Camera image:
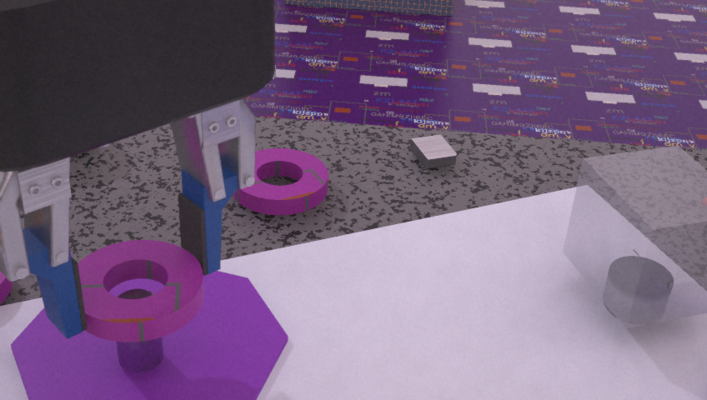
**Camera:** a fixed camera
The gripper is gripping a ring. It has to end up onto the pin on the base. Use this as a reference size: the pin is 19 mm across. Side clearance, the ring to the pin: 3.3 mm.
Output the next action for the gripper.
It's lined up and straight, so guide it straight on.
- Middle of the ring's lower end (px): [137, 298]
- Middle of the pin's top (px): [135, 300]
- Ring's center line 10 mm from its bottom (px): [135, 279]
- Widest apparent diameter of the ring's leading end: 134 px
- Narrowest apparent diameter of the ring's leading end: 83 px
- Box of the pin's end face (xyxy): [116, 288, 153, 312]
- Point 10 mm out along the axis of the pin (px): [133, 281]
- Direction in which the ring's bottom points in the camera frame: [-0.05, 0.83, 0.55]
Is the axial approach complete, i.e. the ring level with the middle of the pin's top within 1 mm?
Yes
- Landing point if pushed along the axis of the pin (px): [137, 299]
